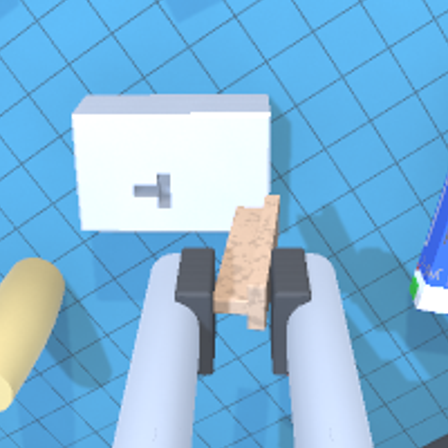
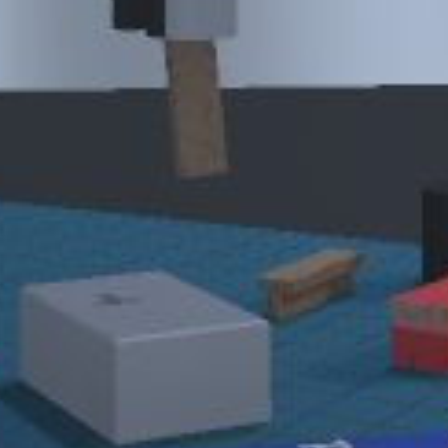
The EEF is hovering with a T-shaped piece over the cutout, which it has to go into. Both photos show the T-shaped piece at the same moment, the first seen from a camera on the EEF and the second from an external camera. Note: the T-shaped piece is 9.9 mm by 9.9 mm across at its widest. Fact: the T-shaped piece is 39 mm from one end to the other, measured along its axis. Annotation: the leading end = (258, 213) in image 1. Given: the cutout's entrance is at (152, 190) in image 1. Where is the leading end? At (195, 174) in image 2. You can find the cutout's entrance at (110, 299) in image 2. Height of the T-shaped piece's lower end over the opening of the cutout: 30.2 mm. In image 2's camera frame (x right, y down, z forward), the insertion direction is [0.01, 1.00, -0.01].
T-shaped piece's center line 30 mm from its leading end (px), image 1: (244, 281)
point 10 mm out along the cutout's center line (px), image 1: (147, 205)
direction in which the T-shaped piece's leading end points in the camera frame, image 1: [0.11, -0.40, 0.91]
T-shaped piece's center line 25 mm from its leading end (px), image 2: (183, 51)
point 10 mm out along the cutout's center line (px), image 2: (109, 252)
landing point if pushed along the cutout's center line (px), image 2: (196, 324)
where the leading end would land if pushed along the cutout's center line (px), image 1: (255, 166)
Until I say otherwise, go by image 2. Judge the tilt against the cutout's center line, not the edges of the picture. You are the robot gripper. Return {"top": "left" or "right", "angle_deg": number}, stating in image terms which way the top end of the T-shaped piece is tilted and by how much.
{"top": "left", "angle_deg": 5}
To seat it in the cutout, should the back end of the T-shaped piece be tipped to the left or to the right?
right
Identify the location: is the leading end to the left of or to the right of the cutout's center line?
right
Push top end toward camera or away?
toward
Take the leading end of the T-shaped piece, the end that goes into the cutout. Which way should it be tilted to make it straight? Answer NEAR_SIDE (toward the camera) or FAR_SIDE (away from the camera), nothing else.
FAR_SIDE
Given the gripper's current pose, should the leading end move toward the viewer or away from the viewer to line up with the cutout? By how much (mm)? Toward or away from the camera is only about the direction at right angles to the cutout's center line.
away, 23 mm
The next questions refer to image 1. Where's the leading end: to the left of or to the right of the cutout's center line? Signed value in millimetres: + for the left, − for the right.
-27
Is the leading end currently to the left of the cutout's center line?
no
